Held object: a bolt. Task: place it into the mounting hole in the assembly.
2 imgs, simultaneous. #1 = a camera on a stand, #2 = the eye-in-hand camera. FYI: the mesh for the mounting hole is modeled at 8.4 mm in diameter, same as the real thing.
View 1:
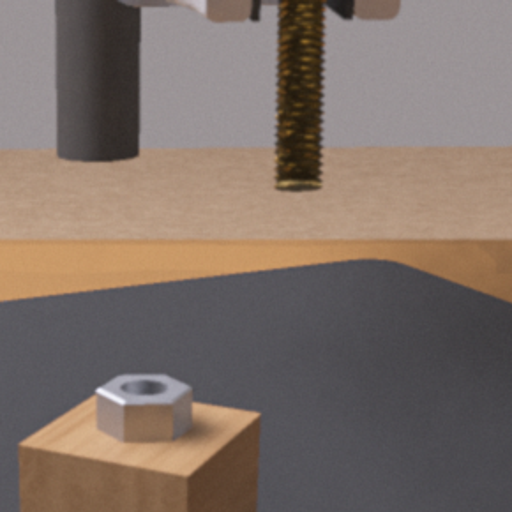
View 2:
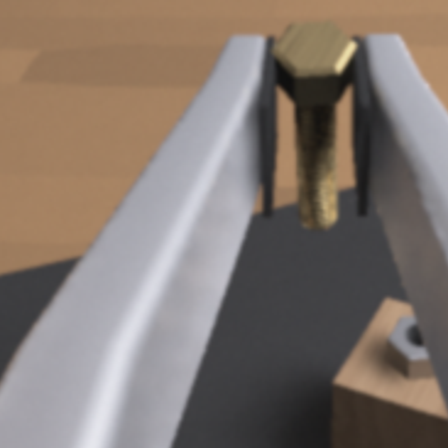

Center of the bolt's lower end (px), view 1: [298, 188]
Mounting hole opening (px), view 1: [144, 387]
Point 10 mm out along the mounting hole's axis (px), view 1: [145, 331]
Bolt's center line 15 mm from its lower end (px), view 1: [299, 94]
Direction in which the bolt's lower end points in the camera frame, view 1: [-0.02, 1.00, 0.02]
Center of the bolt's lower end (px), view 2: [317, 215]
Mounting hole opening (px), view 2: [422, 334]
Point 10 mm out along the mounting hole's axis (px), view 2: [426, 302]
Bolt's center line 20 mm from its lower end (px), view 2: [316, 155]
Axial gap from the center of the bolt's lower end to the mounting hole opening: 34 mm
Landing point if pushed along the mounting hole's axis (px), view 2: [317, 334]
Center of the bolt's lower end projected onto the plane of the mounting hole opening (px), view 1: [288, 389]
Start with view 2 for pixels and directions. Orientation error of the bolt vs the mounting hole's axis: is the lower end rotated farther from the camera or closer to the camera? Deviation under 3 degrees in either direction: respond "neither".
Farther
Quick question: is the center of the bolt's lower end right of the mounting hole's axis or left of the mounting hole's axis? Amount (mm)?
24 mm left
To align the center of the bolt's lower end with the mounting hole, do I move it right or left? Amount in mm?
24 mm right
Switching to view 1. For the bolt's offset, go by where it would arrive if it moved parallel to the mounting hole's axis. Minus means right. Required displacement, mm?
24 mm
